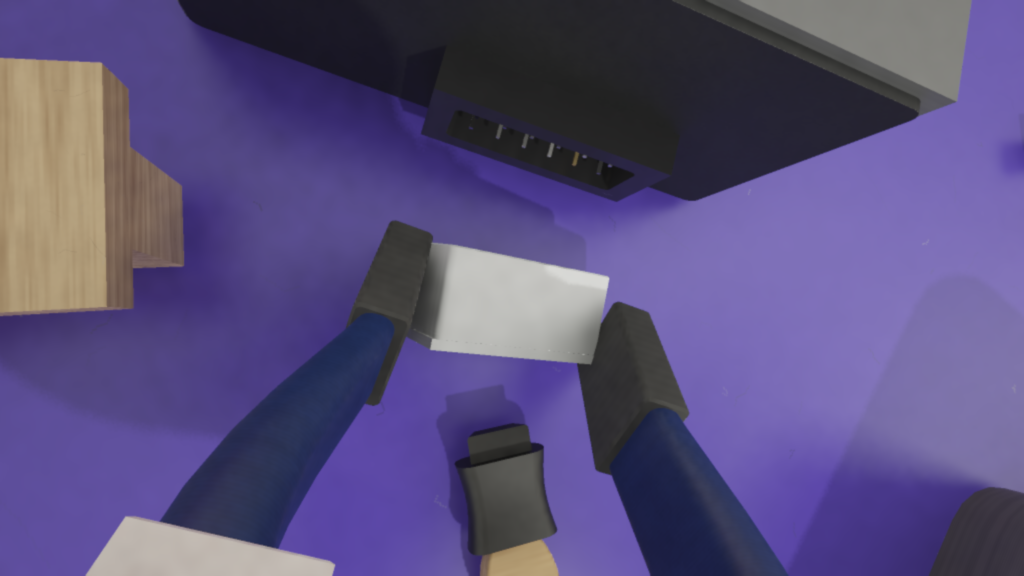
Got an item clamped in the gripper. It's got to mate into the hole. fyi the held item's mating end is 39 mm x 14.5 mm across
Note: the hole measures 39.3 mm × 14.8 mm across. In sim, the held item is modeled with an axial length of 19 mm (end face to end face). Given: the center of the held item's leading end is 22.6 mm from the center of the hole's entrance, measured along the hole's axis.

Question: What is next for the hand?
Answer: Swing the item's rear end 4.3 degrees left and 8.6 degrees towards the camera, pivoting on its leading end. Roll it 18.0 degrees counterclockwise, as seen from its rear end. Move the item 1.9 mm left and 3.0 mm towards the camera. Then guide it straight in.
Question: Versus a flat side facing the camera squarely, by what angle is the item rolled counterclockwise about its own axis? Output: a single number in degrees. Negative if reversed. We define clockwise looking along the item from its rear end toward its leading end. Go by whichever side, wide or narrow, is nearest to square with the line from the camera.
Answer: -32.2
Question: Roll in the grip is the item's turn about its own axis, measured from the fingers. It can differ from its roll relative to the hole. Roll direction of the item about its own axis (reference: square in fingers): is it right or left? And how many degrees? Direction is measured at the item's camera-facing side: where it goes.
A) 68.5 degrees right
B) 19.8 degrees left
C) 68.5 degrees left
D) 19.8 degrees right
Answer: D
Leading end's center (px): [520, 259]
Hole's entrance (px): [538, 153]
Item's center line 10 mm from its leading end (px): [512, 306]
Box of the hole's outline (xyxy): [445, 108, 637, 190]
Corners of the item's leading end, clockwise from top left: [422, 241], [452, 244], [612, 277], [571, 271]
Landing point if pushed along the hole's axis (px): [546, 161]
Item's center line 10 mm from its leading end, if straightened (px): [508, 305]
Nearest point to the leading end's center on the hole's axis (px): [512, 255]
